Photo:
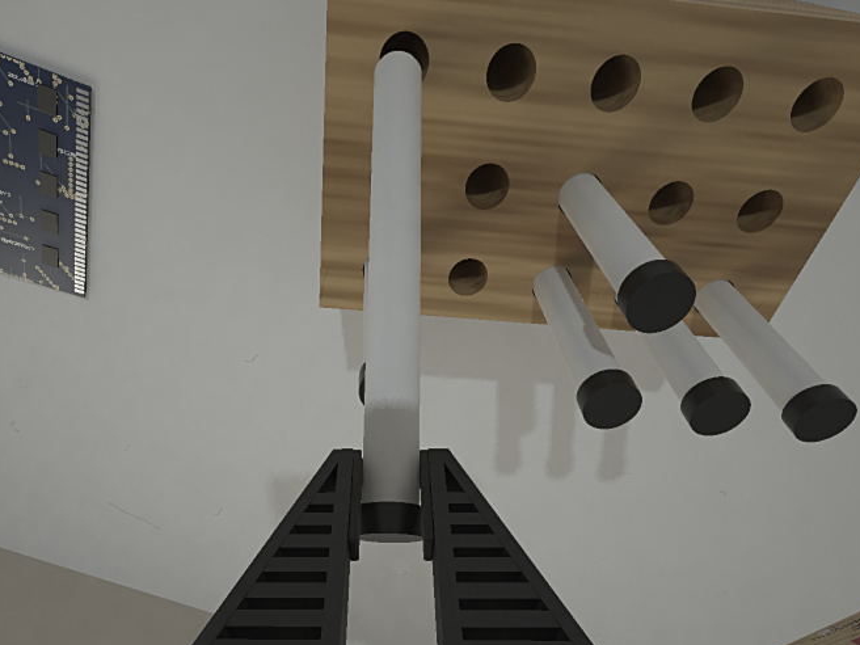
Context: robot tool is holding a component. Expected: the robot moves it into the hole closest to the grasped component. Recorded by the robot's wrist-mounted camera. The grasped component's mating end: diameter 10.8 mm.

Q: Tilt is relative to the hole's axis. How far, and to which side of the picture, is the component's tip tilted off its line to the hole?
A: 2° to the right
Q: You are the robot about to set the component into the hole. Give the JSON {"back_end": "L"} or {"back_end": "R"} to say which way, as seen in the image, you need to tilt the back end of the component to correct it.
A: {"back_end": "R"}
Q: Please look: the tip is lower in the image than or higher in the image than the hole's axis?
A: Lower
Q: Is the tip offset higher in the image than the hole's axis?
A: No
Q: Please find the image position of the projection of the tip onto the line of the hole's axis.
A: [405, 65]
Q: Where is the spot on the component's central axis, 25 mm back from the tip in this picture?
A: [396, 163]
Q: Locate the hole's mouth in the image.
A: [404, 62]
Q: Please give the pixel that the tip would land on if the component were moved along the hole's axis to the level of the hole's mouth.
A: [397, 67]
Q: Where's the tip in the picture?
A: [397, 71]
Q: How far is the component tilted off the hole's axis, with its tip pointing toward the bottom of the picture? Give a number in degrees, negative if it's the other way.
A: -32
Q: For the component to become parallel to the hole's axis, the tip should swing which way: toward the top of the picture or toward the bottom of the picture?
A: Down
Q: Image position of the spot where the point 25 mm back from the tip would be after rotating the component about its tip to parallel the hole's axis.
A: [402, 96]
